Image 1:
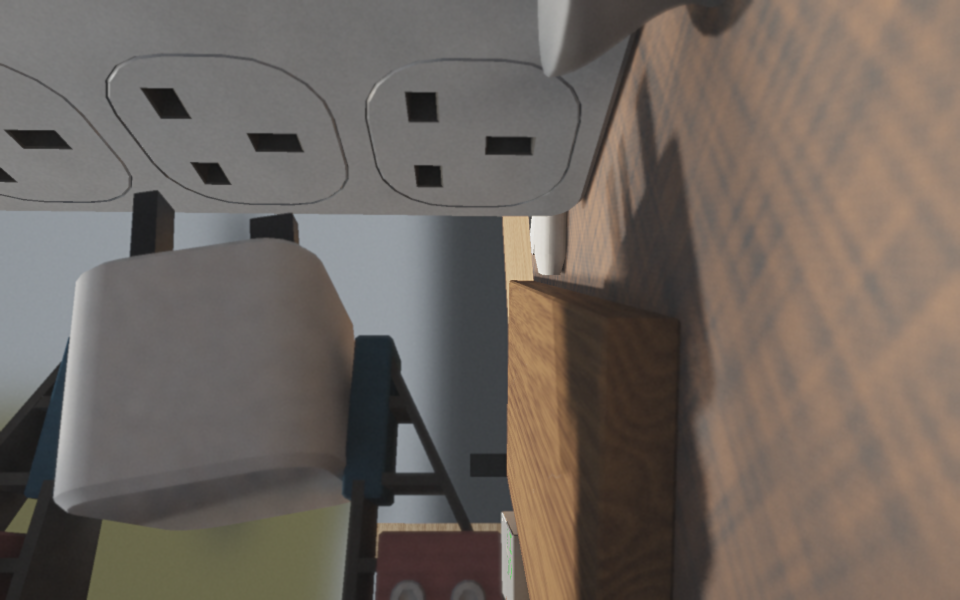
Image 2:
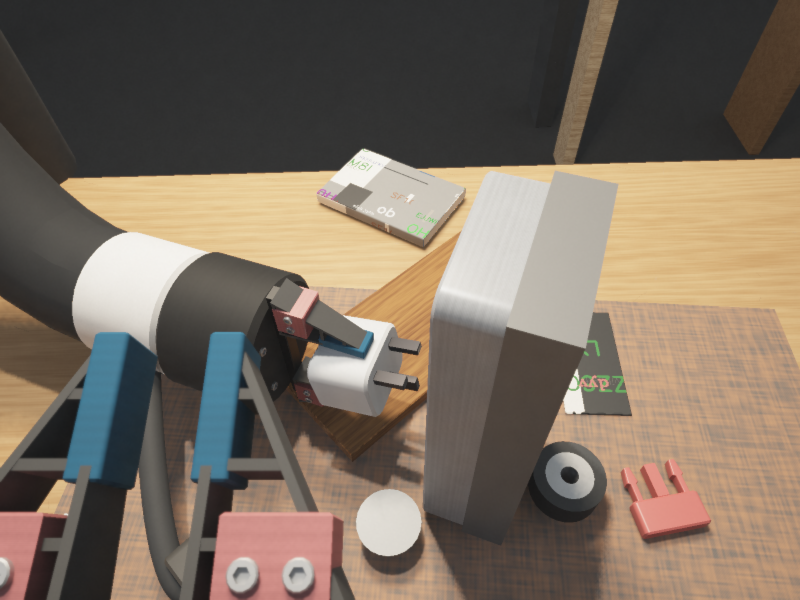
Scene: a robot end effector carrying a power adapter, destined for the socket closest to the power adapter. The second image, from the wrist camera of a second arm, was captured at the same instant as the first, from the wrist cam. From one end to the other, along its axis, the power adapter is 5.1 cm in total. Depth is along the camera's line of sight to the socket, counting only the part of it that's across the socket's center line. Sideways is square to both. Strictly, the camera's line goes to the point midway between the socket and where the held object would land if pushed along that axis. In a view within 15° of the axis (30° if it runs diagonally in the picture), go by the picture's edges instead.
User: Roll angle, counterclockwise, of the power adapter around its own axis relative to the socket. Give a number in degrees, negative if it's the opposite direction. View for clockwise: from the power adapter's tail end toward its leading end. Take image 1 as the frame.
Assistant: +1
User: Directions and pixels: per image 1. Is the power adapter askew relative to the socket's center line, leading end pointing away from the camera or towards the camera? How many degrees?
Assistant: Away, 5 degrees
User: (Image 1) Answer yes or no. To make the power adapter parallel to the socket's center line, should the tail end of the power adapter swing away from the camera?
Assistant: Yes
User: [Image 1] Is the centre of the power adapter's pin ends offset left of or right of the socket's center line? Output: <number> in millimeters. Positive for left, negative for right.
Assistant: -2
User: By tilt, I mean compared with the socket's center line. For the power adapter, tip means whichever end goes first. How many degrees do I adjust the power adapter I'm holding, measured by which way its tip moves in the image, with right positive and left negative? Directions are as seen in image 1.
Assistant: 9°
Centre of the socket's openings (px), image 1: (238, 142)
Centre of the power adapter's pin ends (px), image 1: (234, 225)
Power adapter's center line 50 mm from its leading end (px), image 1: (237, 496)
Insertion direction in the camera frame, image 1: [0.00, -0.92, 0.40]
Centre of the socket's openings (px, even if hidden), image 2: (451, 385)
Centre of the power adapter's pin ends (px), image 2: (415, 376)
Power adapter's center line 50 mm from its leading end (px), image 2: (331, 359)
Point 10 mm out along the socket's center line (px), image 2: (432, 379)
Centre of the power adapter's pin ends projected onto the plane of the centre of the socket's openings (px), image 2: (451, 387)
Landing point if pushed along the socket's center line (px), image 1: (249, 142)
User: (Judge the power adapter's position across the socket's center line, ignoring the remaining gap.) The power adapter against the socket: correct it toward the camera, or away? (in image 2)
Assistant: toward the camera
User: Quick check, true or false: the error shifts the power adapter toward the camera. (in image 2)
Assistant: False
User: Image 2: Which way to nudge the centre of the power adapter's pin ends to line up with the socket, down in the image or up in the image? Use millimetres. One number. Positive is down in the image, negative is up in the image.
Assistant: -1
